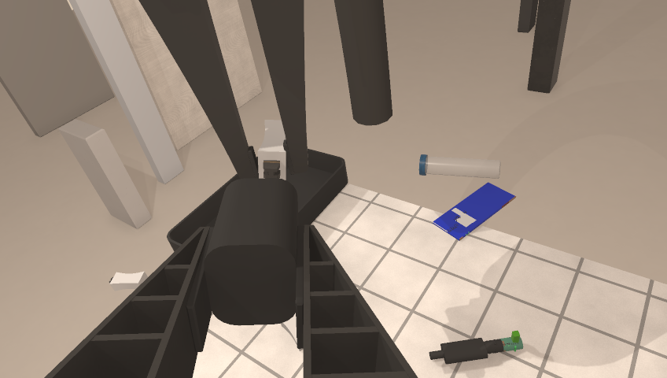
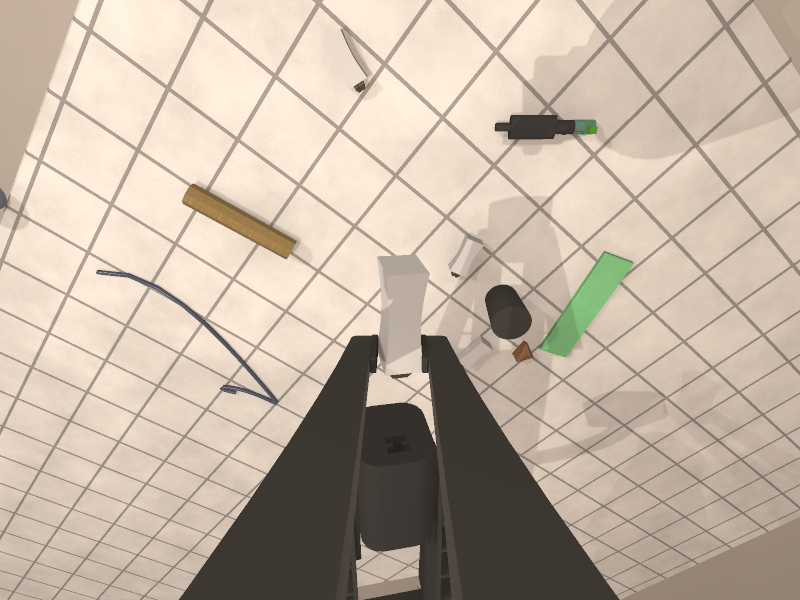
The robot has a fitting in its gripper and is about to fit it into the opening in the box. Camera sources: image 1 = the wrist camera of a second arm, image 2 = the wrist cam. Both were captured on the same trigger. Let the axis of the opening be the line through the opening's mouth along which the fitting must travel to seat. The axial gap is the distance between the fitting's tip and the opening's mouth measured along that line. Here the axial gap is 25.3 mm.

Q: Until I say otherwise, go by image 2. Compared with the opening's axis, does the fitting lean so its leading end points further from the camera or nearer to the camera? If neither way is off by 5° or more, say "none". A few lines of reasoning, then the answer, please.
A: Leading end at (398, 373)
30 mm back along its center line: (401, 285)
If it were straight, that would be at (398, 284)
The difference has a component of 1.3 px nearer to the camera
At about 1.29 px/mm, that's 1.3 / 1.29 = 1.0 mm
Its back end leans asin(1.0 / 30) = 2° that way, so its leading end points further from the camera
Final answer: none
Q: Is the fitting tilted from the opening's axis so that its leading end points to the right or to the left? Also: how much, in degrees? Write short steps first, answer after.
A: Leading end at (398, 373)
30 mm back along its center line: (401, 285)
If it were straight, that would be at (398, 284)
The difference has a component of 3.0 px to the right
At about 3.53 px/mm, that's 3.0 / 3.53 = 0.8 mm
Its back end leans asin(0.8 / 30) = 2° that way, so its leading end points to the left
Final answer: 2° left
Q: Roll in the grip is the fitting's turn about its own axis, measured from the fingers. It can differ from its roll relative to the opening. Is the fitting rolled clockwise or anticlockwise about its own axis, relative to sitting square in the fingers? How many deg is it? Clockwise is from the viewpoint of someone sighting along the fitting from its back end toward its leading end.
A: 12° anticlockwise
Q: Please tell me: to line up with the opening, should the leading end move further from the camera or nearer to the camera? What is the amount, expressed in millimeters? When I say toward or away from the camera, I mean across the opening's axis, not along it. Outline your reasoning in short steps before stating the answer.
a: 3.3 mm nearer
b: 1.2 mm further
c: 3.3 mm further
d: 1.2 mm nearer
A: Image 2: leading end at (398, 373), opening at (397, 443)
Image 1: leading end at (271, 173), opening at (263, 200)
Let g be the gap along the axis, d the offset away from image 2's camera, and s the offset to the right in image 2
s ≈ 0.4 mm
In image 2 it looks 20.9 mm out along the axis: 0.74 g + 0.67 d = 20.9
In image 1 it looks 11.2 mm out along the axis: 0.54 g - 0.79 d + 0.3 s = 11.2
Solving: g = 25.3 mm, d = 3.3 mm
Final answer: a
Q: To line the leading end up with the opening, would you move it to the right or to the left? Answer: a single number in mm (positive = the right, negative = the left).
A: -0.4
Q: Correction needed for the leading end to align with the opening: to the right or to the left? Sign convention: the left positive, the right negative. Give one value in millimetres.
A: 0.4
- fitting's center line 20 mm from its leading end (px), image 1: (274, 150)
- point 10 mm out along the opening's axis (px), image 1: (265, 186)
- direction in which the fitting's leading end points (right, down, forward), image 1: [0.03, 0.54, -0.84]
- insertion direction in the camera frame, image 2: [0.00, 0.91, 0.40]
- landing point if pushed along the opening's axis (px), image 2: (398, 437)
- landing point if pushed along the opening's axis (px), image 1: (266, 207)
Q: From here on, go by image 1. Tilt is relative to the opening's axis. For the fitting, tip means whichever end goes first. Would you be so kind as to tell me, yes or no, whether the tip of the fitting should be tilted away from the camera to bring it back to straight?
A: No
